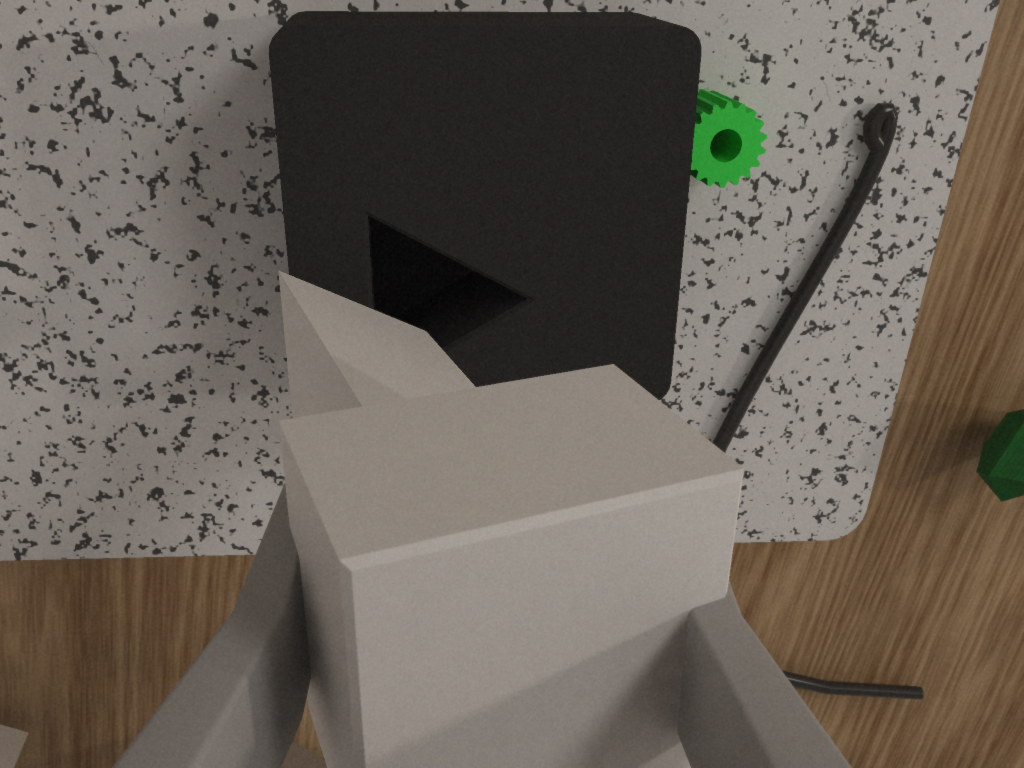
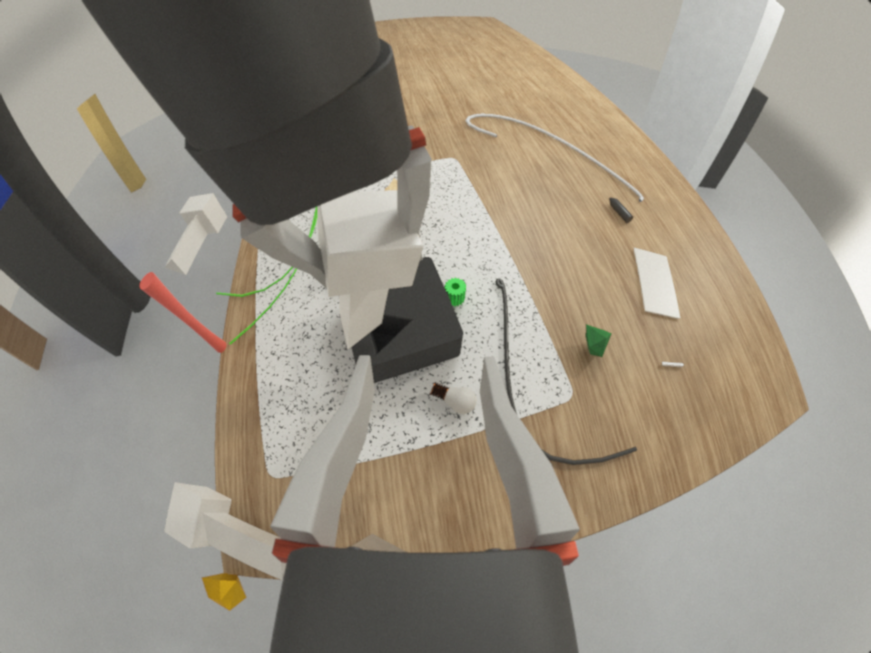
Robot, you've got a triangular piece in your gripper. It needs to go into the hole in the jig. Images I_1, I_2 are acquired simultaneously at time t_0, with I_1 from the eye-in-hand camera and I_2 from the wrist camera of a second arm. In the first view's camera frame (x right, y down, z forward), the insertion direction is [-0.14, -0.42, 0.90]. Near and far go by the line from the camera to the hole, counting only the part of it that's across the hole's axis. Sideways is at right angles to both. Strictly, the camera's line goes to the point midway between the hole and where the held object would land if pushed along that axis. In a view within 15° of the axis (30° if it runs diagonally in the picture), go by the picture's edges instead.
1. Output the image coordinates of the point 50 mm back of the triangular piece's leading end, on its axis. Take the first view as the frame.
(399, 445)
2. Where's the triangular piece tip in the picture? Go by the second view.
(356, 327)
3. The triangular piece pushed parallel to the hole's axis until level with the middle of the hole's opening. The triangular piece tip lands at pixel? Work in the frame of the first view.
(336, 314)
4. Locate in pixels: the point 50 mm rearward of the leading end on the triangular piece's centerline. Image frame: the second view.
(359, 289)
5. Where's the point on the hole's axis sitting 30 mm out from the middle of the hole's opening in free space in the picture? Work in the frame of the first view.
(432, 351)
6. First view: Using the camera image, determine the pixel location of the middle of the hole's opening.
(425, 303)
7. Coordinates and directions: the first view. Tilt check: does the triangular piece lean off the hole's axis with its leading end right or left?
left
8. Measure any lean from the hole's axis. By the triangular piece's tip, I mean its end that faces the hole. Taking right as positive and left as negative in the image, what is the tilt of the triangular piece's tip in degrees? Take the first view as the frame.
-15°
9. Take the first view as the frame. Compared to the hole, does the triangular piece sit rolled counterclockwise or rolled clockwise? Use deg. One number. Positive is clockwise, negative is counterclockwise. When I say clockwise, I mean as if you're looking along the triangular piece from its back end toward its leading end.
0
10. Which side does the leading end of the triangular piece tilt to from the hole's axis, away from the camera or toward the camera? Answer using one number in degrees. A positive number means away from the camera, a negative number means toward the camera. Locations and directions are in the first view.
0
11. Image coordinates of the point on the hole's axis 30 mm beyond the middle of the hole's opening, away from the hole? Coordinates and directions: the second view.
(378, 310)
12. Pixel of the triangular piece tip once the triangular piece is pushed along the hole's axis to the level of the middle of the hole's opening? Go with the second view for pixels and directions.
(360, 337)
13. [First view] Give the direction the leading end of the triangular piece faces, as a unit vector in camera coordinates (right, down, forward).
[-0.39, -0.40, 0.83]
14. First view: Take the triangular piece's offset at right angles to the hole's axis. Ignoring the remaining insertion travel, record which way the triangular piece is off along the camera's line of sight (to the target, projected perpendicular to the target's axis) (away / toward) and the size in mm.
Away, 2.0 mm
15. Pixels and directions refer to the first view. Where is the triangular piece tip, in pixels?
(334, 344)
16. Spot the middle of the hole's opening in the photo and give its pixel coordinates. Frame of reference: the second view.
(383, 328)
